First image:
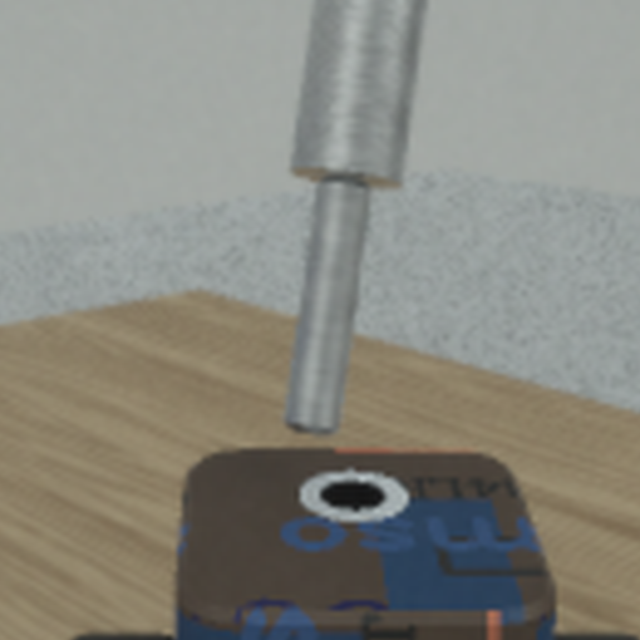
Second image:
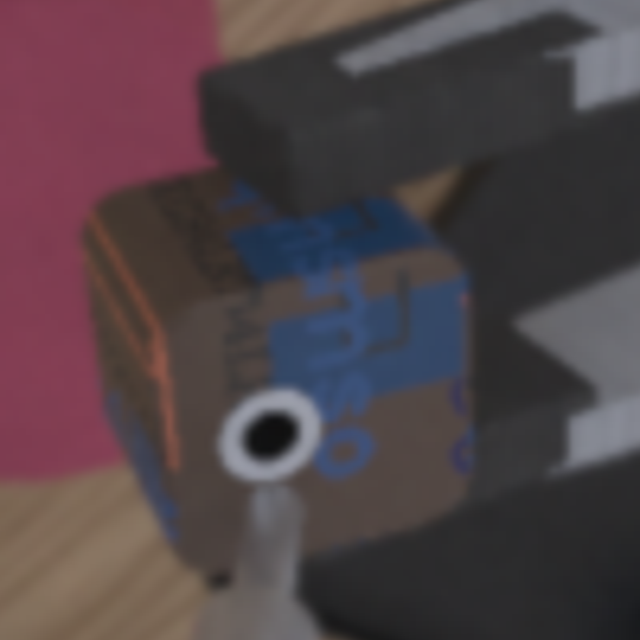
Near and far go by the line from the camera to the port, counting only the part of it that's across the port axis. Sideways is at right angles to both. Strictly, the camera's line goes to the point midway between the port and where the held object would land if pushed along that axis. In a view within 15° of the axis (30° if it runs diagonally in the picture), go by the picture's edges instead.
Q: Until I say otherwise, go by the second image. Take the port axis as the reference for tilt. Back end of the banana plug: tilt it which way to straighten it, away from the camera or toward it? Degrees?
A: Away from the camera, 16°

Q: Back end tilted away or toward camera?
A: toward

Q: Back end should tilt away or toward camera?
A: away

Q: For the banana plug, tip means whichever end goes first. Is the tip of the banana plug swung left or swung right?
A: It's swung right.

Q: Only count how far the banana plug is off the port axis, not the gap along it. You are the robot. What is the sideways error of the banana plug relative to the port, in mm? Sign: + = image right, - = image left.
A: -2 mm

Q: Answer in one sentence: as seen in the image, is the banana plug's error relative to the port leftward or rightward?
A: Its error is leftward.

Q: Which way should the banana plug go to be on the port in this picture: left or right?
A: right

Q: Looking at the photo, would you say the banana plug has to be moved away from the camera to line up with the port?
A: No

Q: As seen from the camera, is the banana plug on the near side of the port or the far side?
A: far

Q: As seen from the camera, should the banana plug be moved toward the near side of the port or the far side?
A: near
